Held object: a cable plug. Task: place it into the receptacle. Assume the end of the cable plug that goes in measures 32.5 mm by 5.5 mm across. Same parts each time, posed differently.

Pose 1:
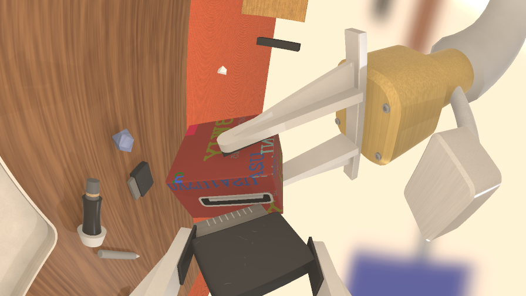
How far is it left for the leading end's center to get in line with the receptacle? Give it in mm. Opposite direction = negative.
-1.9
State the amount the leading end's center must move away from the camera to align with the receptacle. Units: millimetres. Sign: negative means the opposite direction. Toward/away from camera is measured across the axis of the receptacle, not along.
-0.9
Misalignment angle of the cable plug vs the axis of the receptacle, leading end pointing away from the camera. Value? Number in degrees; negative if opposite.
17
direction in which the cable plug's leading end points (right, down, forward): [-0.48, -0.47, 0.74]

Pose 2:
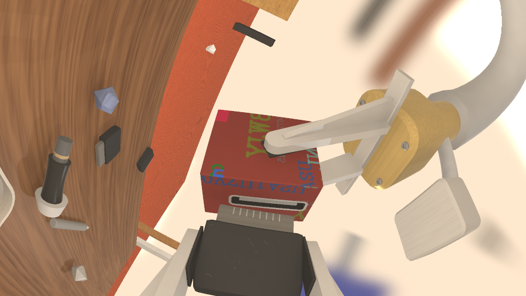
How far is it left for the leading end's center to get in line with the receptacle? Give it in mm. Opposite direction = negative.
-5.1
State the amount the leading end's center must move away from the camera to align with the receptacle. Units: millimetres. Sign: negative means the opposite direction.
-1.1
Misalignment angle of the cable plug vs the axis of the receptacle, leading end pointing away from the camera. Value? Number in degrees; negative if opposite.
4
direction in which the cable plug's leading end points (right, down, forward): [0.09, -0.66, 0.74]

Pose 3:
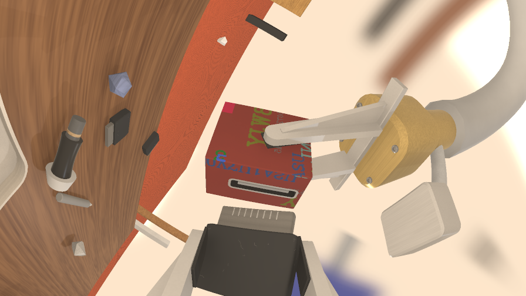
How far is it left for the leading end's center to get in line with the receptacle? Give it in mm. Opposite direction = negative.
-1.2
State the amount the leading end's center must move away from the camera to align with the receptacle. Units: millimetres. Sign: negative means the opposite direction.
8.8
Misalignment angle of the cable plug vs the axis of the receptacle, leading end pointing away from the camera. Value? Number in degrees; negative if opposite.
-7
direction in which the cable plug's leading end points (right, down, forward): [0.22, -0.79, 0.57]

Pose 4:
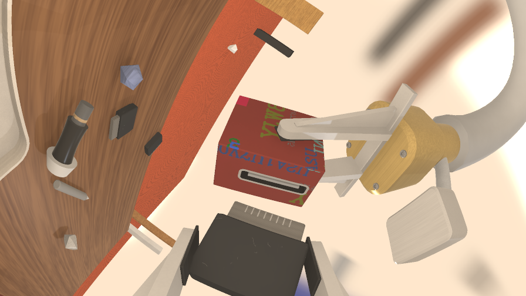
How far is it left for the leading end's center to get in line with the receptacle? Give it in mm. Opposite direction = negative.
0.2
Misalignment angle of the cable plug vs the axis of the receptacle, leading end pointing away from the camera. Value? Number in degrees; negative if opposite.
2
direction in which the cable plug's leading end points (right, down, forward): [0.34, -0.61, 0.72]

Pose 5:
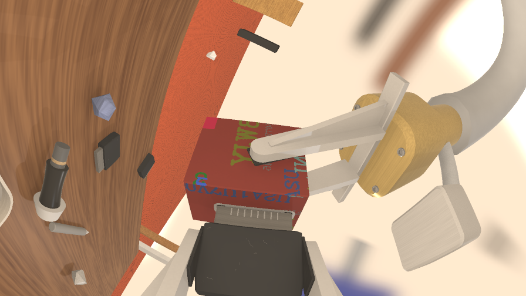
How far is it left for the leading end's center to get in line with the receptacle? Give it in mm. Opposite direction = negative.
0.0
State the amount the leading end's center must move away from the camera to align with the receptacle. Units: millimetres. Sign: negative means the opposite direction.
0.0
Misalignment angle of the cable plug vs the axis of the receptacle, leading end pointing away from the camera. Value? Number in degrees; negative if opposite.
0
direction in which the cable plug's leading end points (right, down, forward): [0.05, -0.70, 0.72]

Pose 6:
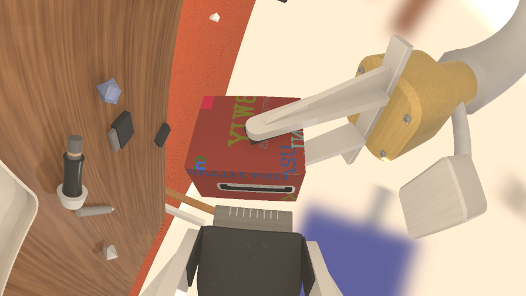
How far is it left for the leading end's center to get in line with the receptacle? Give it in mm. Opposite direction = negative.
-0.2
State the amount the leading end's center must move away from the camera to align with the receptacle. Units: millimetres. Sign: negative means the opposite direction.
2.4
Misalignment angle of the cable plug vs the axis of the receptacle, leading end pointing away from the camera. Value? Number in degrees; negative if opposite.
0
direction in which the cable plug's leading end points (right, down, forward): [0.05, -0.83, 0.55]

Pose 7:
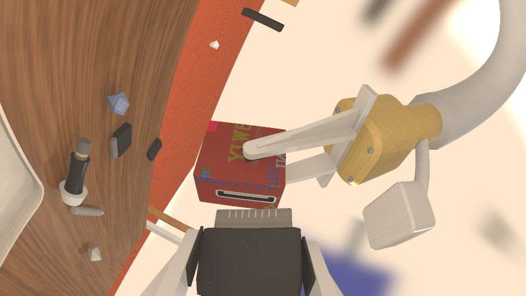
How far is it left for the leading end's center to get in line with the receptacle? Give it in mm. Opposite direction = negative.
4.7
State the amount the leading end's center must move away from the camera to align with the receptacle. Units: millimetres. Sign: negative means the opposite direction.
27.3
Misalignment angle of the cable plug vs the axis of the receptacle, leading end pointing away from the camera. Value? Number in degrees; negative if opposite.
1
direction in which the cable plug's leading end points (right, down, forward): [0.04, -0.75, 0.66]

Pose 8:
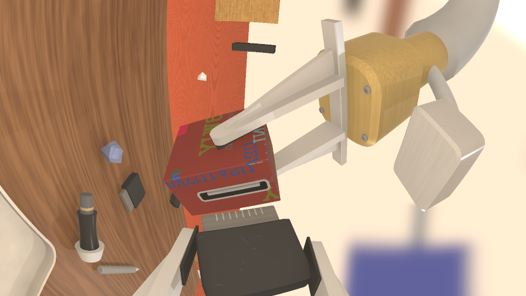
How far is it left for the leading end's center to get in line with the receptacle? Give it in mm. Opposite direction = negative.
2.5
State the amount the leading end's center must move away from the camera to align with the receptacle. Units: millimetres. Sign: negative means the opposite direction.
-0.2
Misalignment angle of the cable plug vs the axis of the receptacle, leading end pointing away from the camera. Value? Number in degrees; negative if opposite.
4
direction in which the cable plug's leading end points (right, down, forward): [-0.27, -0.61, 0.74]
